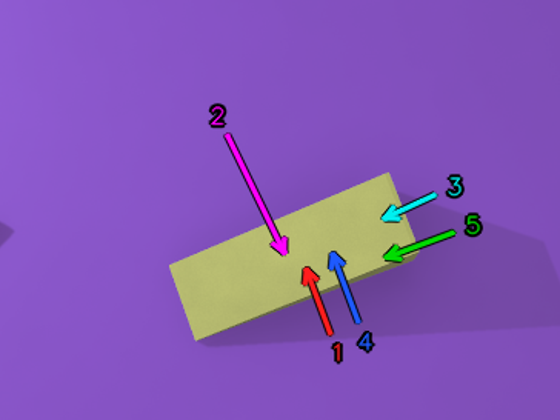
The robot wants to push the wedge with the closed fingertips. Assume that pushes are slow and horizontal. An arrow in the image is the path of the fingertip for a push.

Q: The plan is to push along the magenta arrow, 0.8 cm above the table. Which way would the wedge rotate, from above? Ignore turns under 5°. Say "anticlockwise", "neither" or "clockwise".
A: anticlockwise
